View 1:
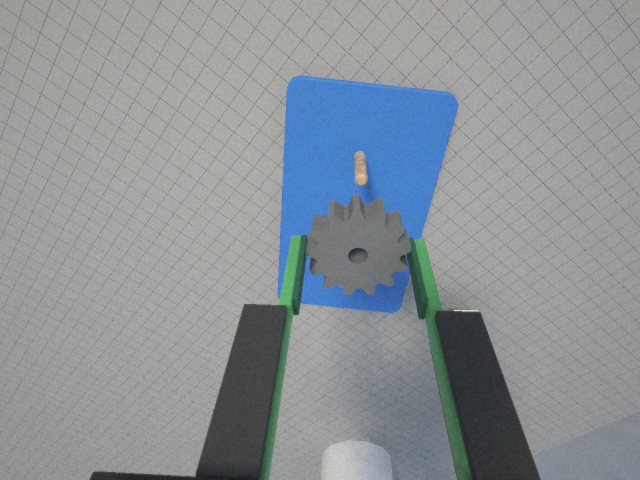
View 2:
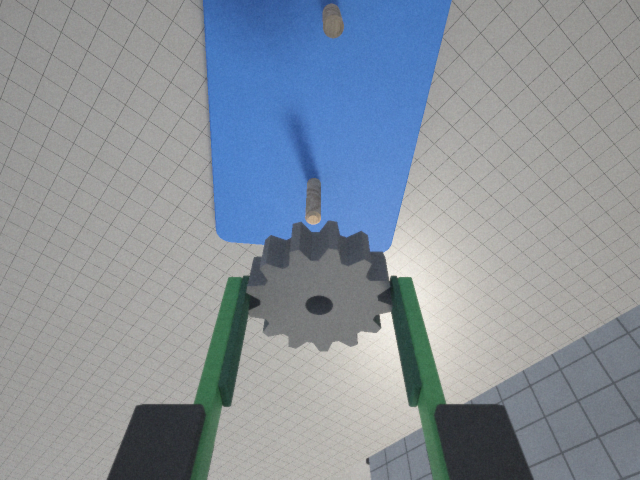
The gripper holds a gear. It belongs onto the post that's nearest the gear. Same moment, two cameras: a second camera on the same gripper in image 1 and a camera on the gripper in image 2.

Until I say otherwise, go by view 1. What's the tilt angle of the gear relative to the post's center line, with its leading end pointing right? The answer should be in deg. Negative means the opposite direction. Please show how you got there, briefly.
Leading end at [357, 238]
10 mm back along its center line: [357, 251]
If it were straight, that would be at [357, 251]
The difference has a component of 0.4 px right
At about 2.31 px/mm, that's 0.4 / 2.31 = 0.2 mm
Its rear end leans asin(0.2 / 10) = 1° that way, so its leading end points left
Answer: -1
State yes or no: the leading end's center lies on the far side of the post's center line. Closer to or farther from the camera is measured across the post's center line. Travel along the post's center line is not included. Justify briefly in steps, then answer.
View 1: leading end at [357, 238], post at [361, 181]
View 2: leading end at [319, 275], post at [313, 219]
Let g be the gap along the axis, d the offset away from view 1's camera, and s the offset to the right in view 1
s ≈ -3.4 mm
In view 1 it looks 25.6 mm out along the axis: 0.46 g + 0.89 d + 0.01 s = 25.6
In view 2 it looks 18.5 mm out along the axis: 0.54 g - 0.84 d + 0.1 s = 18.5
Solving: g = 44.2 mm, d = 6.0 mm
Answer: Yes
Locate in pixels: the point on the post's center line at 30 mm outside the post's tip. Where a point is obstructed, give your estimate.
[363, 210]
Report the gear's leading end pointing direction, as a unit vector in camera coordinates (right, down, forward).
[0.04, -0.55, 0.83]
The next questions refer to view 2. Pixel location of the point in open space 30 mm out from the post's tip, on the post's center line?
[312, 263]
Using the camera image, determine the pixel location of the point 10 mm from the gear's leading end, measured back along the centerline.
[319, 297]
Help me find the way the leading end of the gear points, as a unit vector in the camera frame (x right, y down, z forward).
[0.01, -0.61, 0.79]
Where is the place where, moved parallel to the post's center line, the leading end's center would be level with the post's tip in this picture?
[319, 206]
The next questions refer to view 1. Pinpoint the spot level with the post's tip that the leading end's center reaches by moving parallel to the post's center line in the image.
[355, 191]
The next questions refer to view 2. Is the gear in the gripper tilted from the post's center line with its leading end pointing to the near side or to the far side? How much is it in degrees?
Near side, 2 deg
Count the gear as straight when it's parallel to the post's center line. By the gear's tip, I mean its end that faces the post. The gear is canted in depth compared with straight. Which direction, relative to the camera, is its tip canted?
Toward the camera
